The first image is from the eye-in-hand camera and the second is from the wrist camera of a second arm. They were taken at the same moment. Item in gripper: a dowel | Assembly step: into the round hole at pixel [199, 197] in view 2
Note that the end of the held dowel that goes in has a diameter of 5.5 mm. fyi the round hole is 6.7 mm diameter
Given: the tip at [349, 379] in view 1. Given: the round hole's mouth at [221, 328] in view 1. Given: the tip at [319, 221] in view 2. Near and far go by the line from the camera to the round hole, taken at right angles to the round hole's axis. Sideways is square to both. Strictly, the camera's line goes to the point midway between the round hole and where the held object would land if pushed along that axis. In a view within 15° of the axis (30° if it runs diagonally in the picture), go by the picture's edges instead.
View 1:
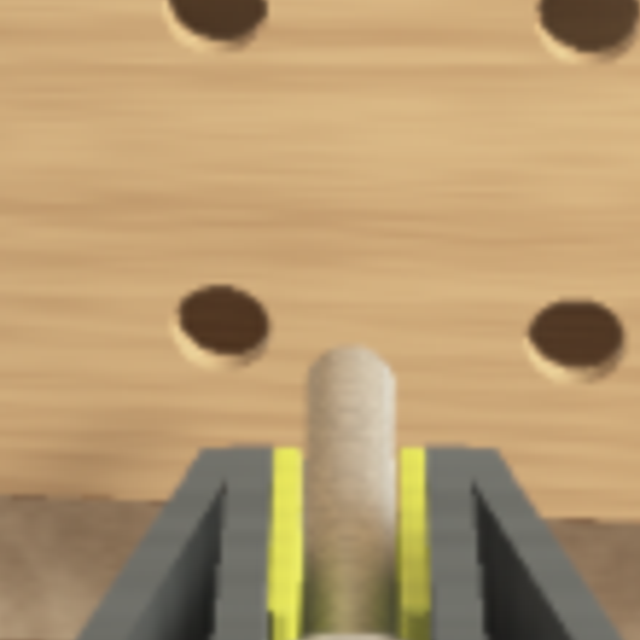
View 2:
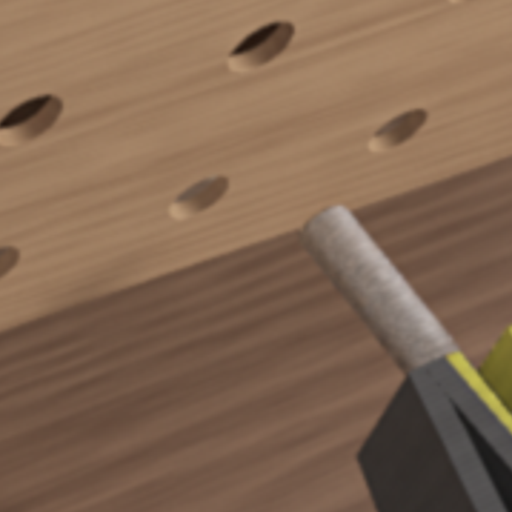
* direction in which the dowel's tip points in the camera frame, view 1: [0.00, -0.40, 0.91]
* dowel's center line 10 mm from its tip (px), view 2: [381, 298]
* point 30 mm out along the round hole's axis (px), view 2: [361, 445]
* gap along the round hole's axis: 7 mm
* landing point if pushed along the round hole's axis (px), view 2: [280, 164]
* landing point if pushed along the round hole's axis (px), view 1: [357, 318]
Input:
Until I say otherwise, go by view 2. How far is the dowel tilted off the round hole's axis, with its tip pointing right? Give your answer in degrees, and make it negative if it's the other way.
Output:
-4
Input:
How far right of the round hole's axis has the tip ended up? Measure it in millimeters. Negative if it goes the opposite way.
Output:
8
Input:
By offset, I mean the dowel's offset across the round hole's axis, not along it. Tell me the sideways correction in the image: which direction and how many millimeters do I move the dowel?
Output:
Left, 8 mm
